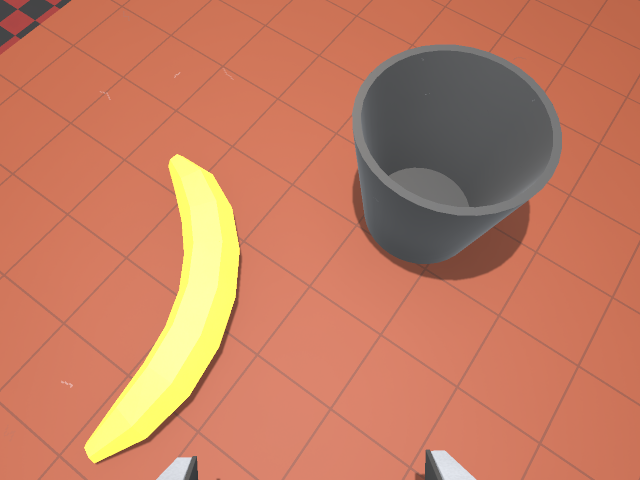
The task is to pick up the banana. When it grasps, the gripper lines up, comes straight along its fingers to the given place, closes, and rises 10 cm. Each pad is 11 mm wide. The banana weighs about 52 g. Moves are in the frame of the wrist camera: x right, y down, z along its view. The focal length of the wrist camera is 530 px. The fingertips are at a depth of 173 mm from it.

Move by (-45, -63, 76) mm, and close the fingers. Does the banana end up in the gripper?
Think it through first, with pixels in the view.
Open fingertips: (138, 264) and (297, 262)
Their height above the table: 13 mm
Way in: clear.
The fingers overlap it by 16 mm from their tips.
Width at the pads: 26 mm
Once gripped, the pads press on it about 5° from head-on.
Weight: about 52 g
Center of mass: (189, 291)
The pads can hold that.
Answer: Yes
